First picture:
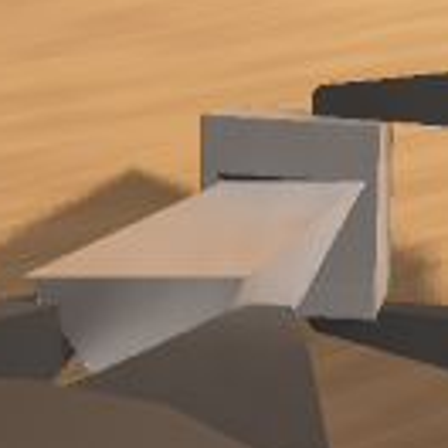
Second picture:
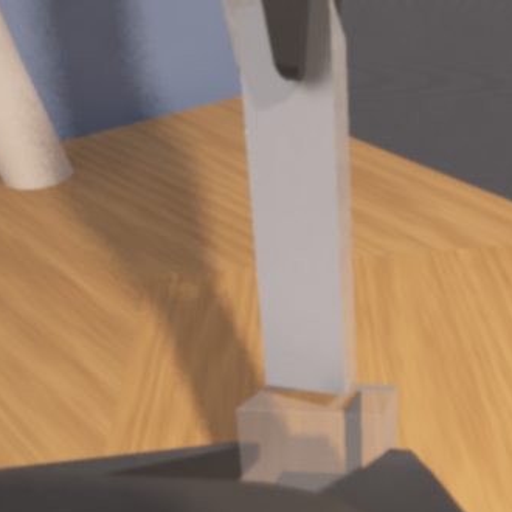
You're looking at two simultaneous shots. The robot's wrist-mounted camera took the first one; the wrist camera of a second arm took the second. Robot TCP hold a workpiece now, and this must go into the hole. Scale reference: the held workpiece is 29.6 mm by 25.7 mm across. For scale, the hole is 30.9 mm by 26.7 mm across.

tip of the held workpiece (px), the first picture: (296, 222)
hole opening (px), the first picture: (289, 219)
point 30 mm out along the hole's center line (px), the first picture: (263, 242)
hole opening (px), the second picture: (324, 395)
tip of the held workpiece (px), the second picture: (322, 385)
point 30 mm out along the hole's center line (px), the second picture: (320, 297)
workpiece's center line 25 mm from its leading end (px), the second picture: (318, 302)
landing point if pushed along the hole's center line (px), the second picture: (323, 397)
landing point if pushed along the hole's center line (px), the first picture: (298, 220)

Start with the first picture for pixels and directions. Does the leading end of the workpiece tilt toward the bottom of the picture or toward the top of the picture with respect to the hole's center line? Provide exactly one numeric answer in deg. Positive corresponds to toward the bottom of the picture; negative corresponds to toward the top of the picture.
-1.1

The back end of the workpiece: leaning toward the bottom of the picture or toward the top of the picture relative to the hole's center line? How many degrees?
down, 1.1 deg

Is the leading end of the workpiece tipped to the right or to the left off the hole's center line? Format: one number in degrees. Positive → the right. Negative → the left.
3.6

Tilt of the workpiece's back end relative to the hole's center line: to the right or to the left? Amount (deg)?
left, 3.6 deg
